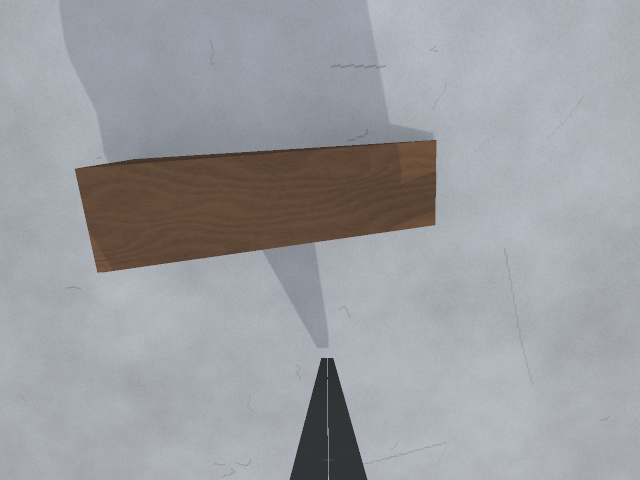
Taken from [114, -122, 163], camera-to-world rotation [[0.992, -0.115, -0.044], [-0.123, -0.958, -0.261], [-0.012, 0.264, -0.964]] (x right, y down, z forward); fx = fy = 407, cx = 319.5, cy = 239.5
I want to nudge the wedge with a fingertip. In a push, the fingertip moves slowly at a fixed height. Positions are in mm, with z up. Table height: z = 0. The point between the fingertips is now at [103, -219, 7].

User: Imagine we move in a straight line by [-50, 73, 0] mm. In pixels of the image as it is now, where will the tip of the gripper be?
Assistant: [177, 211]

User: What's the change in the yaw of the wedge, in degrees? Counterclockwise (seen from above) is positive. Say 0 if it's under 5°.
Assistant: -15
